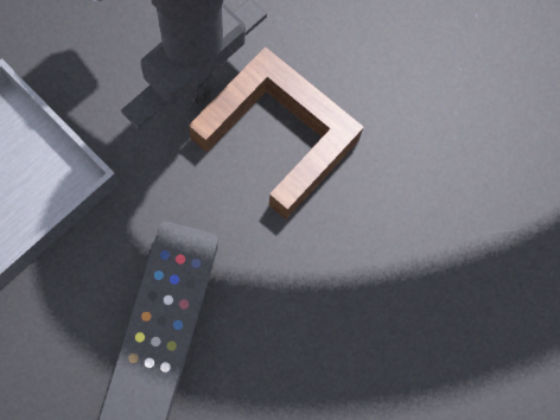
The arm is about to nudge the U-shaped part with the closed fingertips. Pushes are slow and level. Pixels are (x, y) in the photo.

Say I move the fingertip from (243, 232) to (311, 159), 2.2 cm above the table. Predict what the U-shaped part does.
It slides, and turns counterclockwise by about 30° (seen from above).
